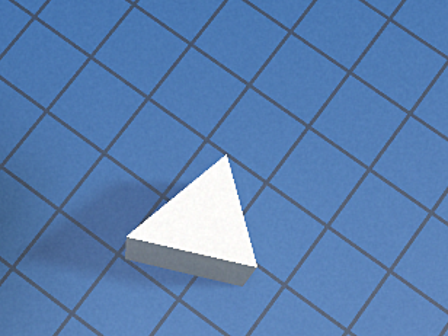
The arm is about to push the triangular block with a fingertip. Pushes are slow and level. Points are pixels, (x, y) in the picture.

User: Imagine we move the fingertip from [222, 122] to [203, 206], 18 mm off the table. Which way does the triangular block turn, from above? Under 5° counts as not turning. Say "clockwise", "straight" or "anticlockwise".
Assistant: clockwise
